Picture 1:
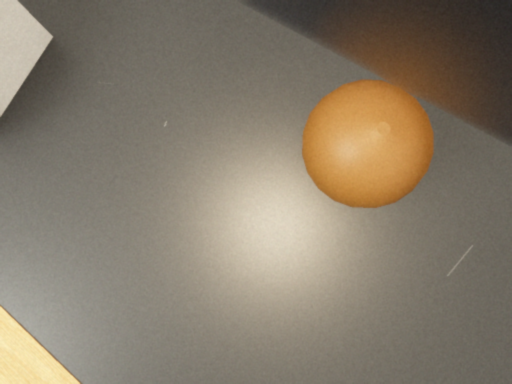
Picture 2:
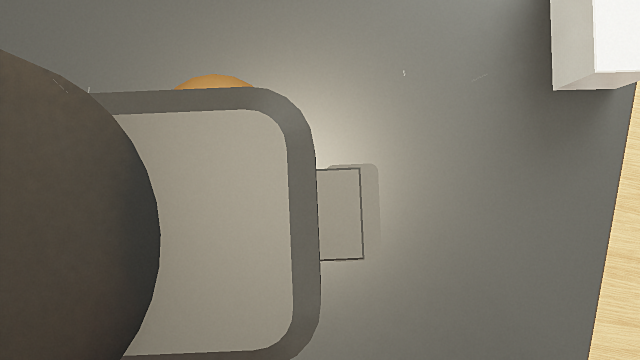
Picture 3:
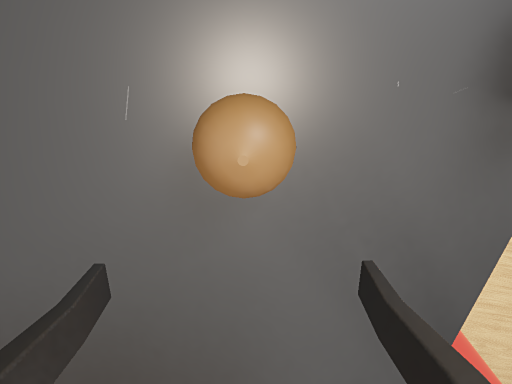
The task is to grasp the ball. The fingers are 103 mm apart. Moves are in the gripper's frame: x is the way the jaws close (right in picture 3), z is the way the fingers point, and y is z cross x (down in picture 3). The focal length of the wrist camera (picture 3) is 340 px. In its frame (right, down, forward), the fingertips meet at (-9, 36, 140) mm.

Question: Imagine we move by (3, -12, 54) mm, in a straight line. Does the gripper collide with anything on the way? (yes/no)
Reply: no
